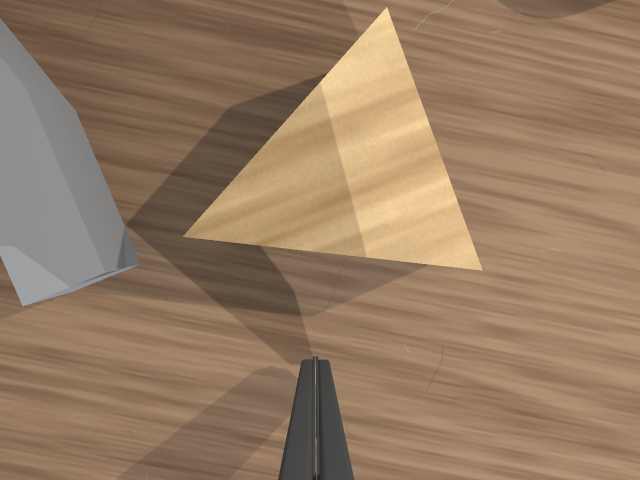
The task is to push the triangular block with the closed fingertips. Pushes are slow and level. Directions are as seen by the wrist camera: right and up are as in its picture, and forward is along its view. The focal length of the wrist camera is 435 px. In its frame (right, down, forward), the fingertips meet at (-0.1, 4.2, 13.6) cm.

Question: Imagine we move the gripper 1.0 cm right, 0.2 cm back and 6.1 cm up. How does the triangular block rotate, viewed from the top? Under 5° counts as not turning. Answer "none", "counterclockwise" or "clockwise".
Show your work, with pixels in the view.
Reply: The push goes from (315, 372) to (346, 176).
In the view, it goes mostly up.
The center of mass is at (346, 179). Projected to the push's height, it's at (343, 182).
The push's line passes through the center of mass.
Pushing up, through the center of mass, slides it with almost no turn.
Answer: none
